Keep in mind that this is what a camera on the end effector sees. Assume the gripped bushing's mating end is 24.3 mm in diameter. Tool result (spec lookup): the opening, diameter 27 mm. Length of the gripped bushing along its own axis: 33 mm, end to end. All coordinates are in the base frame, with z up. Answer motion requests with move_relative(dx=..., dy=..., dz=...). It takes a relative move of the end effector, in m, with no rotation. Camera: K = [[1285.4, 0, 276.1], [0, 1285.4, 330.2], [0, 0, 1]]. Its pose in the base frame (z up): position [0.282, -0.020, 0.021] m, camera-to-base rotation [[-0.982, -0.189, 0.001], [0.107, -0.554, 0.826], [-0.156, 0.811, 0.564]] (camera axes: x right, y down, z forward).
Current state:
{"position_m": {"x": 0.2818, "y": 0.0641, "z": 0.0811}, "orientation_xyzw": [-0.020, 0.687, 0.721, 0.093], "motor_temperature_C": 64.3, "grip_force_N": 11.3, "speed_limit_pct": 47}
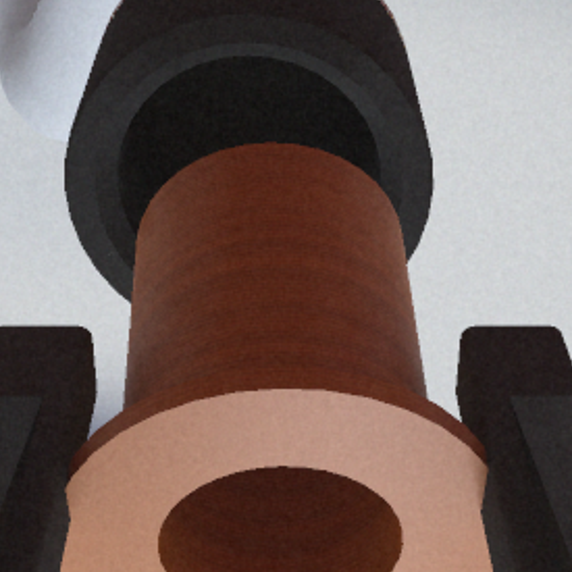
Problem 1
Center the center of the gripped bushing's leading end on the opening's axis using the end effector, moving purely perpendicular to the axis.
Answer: move_relative(dx=0.0020, dy=-0.0002, dz=0.0009)
